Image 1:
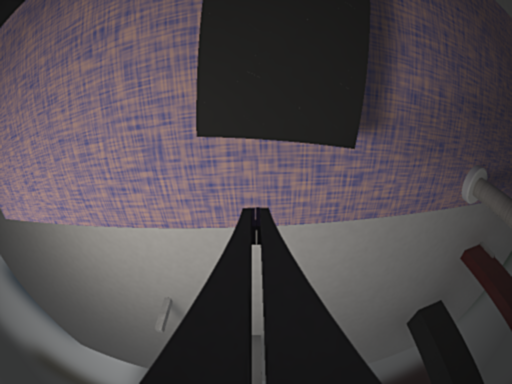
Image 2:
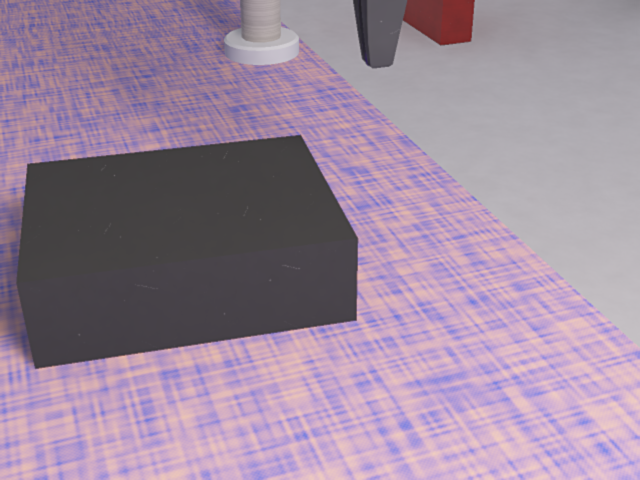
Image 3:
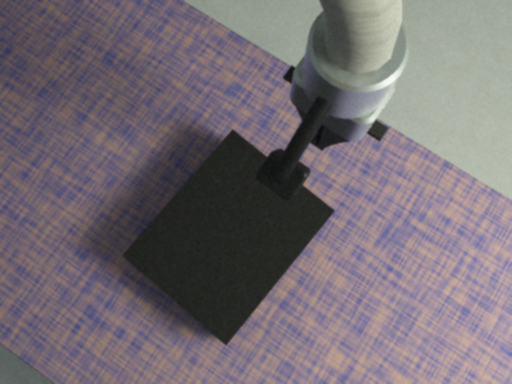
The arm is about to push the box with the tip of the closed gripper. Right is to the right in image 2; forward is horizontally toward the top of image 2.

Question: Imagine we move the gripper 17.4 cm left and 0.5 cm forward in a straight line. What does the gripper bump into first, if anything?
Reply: Nothing
